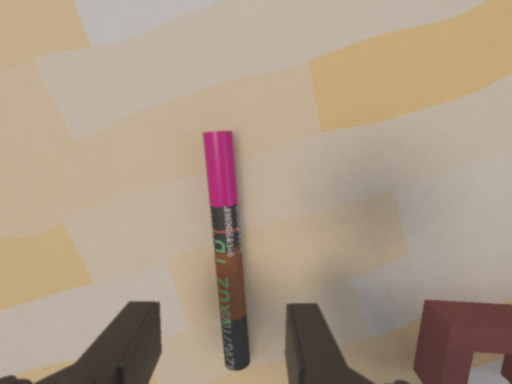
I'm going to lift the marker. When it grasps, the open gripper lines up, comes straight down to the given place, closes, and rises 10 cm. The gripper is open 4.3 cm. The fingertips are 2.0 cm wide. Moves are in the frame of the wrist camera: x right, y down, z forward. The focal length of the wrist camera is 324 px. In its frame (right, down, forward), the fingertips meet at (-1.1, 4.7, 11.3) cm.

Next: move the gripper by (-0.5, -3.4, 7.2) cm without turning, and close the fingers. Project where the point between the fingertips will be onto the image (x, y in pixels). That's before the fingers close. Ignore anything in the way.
(226, 215)

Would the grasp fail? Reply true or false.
false

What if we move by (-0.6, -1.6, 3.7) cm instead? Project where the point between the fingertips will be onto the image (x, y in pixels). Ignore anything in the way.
(218, 260)
